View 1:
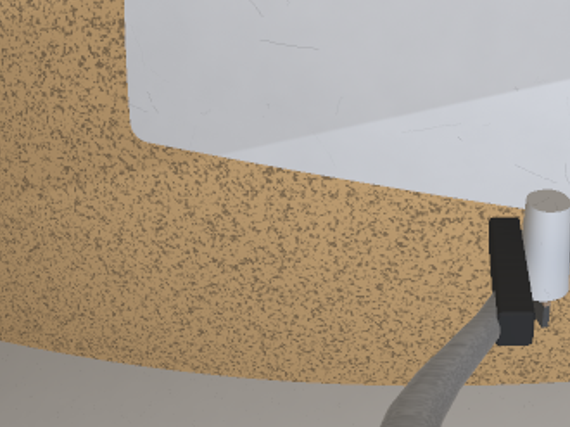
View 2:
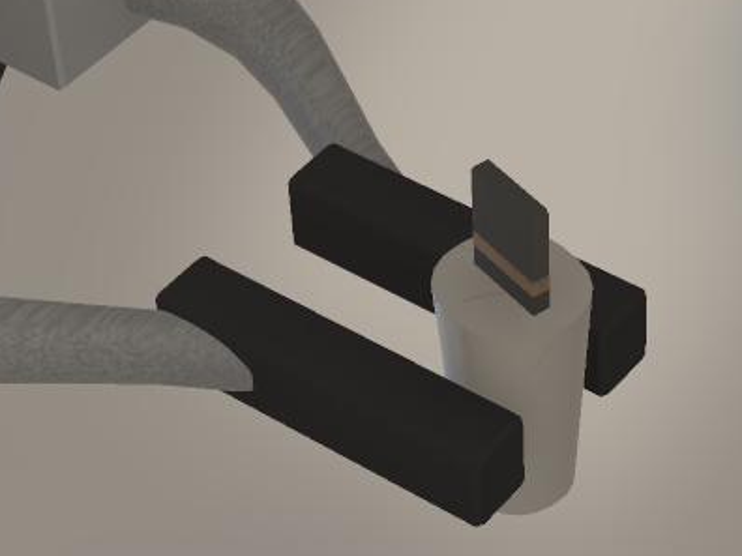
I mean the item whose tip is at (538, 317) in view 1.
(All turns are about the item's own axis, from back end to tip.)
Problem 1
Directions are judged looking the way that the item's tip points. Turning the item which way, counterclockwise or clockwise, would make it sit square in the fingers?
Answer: Clockwise
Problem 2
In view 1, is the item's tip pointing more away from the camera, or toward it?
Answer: Away
